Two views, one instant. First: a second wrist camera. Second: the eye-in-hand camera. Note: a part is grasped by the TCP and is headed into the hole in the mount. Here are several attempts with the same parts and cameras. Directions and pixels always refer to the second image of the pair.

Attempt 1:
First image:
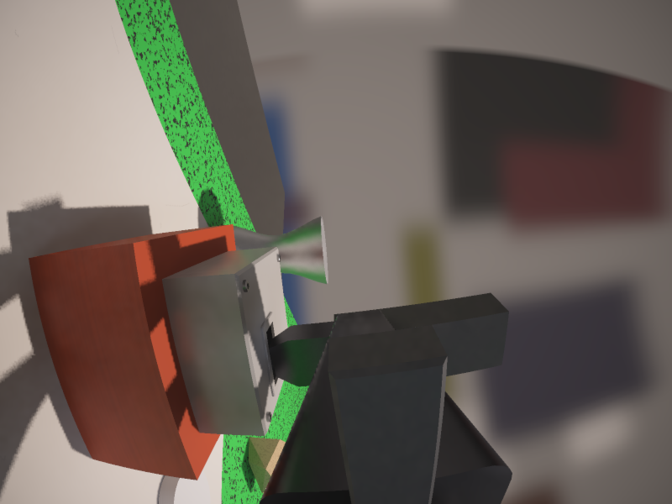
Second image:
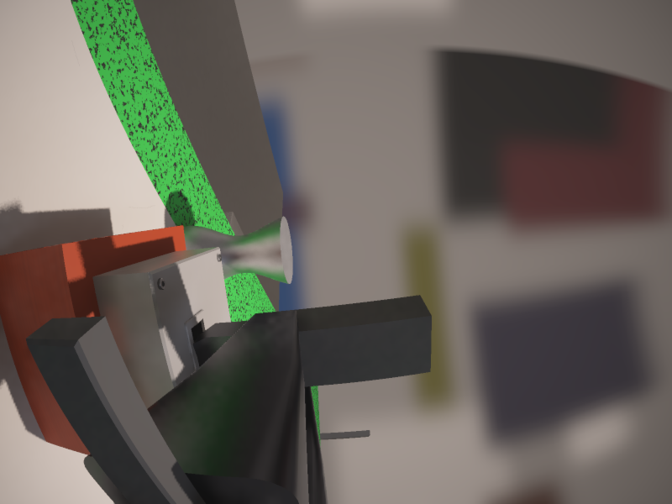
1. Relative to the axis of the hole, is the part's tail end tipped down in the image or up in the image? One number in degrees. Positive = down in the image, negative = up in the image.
-2
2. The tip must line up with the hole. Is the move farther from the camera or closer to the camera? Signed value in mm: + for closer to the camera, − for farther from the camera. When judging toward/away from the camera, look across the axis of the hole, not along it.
-4.9
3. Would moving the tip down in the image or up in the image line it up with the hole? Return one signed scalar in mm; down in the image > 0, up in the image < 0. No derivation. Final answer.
-1.8
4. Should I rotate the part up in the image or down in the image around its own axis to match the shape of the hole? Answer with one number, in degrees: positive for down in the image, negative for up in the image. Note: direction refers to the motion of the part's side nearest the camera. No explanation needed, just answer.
-10
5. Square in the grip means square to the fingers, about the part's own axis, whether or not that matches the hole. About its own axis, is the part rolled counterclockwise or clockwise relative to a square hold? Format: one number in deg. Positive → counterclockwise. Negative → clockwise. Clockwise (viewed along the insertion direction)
0
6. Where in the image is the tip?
(200, 353)
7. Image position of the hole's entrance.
(202, 349)
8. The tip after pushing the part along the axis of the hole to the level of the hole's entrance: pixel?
(198, 353)
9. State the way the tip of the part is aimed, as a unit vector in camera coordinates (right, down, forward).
[-0.99, 0.12, 0.05]

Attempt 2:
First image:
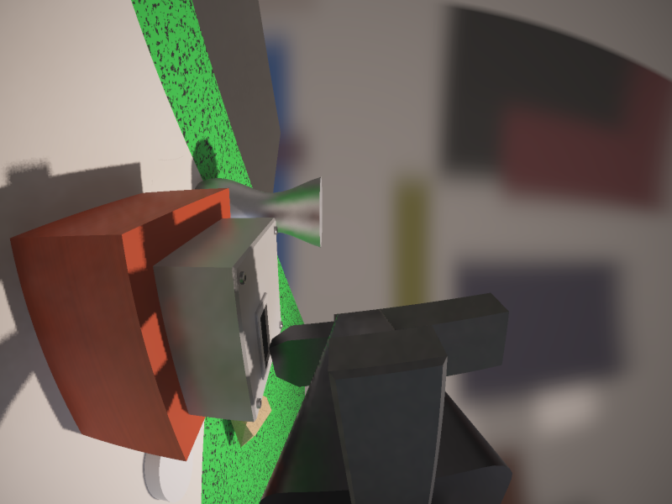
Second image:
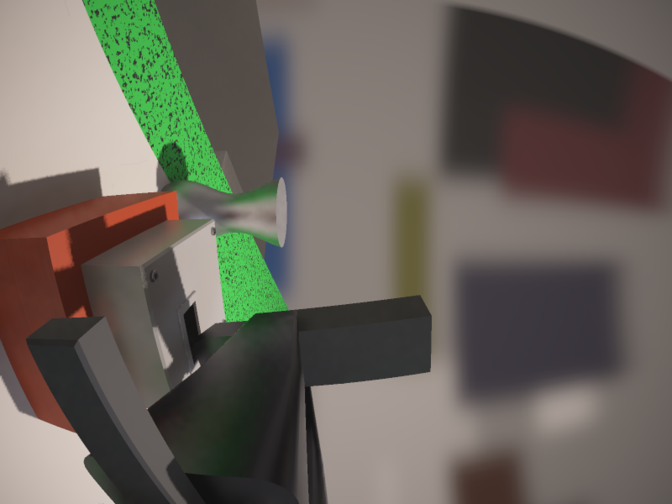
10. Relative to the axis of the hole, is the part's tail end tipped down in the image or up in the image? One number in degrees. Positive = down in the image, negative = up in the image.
-6
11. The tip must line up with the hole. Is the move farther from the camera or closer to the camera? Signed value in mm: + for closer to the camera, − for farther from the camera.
-0.7
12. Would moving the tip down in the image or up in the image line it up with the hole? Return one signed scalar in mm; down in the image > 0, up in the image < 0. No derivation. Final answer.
-9.0
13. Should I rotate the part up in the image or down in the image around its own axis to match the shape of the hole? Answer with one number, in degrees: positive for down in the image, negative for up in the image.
0
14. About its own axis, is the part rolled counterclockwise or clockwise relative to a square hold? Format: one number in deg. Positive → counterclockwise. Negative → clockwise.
0
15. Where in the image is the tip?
(200, 353)
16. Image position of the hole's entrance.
(194, 332)
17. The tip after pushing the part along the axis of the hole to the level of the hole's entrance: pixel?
(192, 353)
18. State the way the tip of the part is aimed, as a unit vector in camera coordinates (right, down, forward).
[-0.99, 0.12, 0.05]

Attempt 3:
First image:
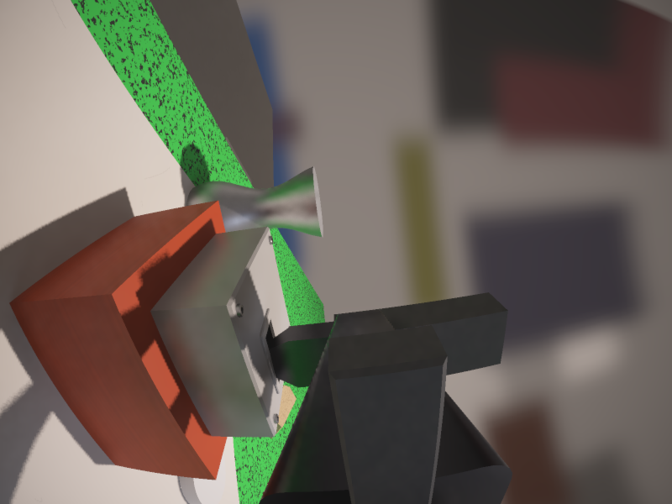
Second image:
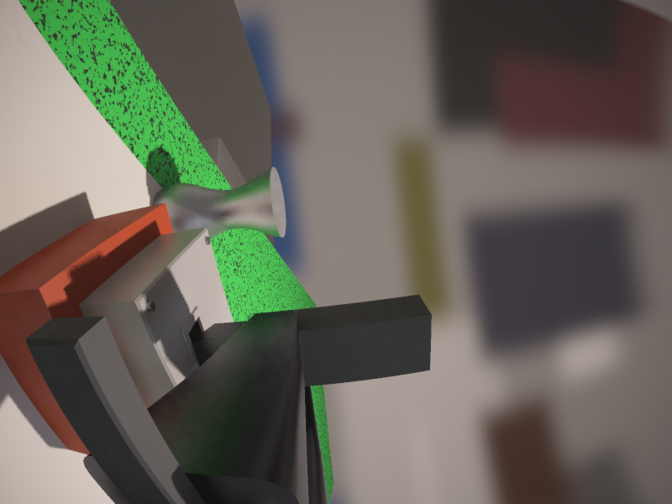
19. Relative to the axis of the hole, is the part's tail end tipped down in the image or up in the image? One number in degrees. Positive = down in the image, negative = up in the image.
0
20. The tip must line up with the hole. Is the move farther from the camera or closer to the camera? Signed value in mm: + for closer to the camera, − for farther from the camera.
-4.5
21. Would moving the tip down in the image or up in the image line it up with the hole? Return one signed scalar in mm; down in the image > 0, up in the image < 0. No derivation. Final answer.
-2.9
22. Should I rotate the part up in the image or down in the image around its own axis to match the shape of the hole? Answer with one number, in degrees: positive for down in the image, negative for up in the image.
5
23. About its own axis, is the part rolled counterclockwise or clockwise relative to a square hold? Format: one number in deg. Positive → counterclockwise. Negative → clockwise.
0
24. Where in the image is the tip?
(199, 354)
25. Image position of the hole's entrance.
(202, 347)
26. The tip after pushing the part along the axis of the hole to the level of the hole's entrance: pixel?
(198, 354)
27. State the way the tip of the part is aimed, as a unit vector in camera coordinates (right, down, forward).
[-0.99, 0.12, 0.01]

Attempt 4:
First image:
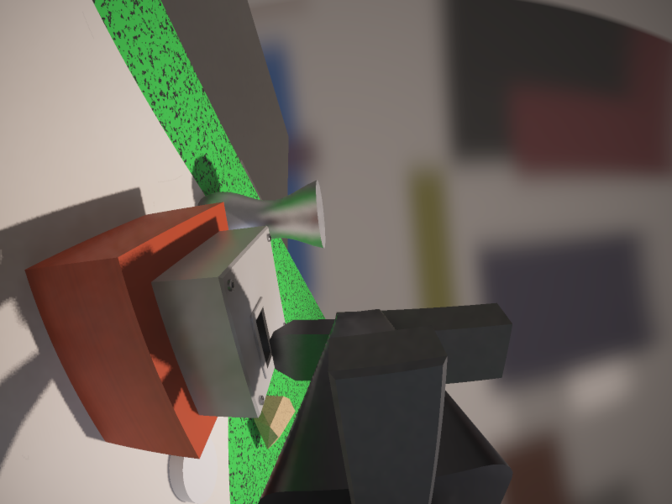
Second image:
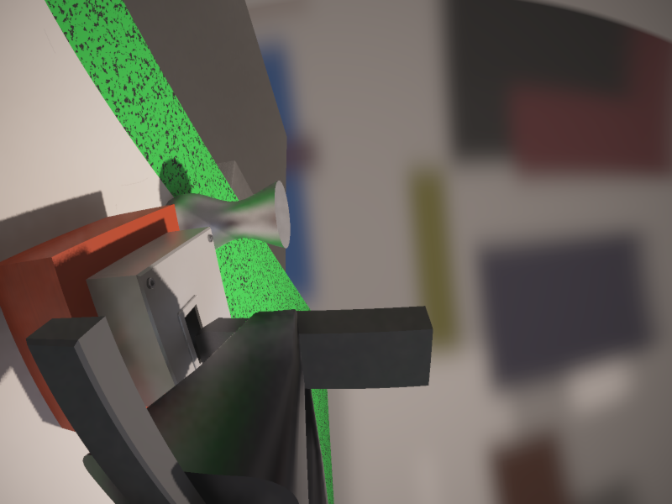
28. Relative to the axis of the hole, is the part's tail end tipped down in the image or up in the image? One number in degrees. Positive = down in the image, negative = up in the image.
3
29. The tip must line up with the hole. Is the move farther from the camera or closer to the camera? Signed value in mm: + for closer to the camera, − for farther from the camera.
-8.2
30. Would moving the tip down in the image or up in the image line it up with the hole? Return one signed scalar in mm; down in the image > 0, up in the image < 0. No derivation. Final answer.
-5.6
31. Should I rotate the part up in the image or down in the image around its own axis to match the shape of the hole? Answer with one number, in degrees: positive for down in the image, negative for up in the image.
0
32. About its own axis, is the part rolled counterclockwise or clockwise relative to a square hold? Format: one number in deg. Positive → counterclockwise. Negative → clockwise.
0
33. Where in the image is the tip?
(201, 346)
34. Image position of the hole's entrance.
(197, 334)
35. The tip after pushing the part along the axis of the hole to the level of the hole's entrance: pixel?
(190, 346)
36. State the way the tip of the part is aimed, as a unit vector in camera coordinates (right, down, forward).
[-0.99, 0.05, 0.12]
